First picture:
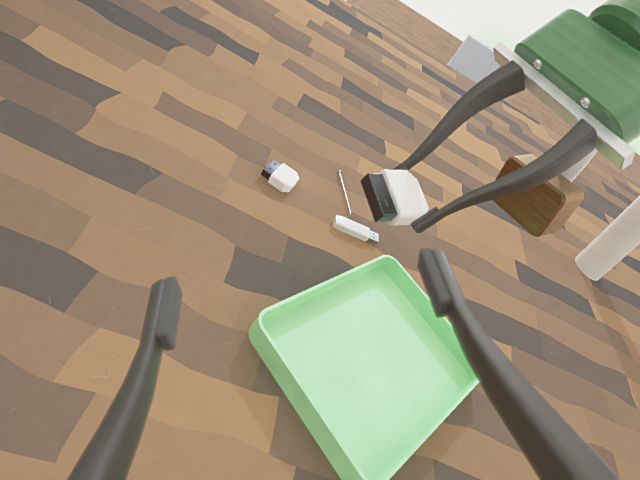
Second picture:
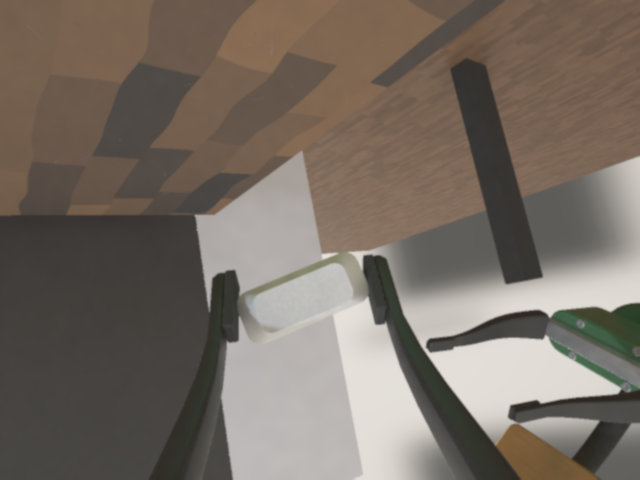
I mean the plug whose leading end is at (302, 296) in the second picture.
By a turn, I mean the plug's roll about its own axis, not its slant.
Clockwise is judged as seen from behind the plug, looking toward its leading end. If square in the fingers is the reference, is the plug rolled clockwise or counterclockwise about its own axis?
Counterclockwise
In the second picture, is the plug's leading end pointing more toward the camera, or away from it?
Away
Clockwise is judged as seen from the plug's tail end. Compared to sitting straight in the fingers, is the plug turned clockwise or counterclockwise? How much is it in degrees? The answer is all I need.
Counterclockwise, 16°
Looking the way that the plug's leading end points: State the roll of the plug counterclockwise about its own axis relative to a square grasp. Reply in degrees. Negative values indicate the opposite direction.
16
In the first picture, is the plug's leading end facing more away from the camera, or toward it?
Toward
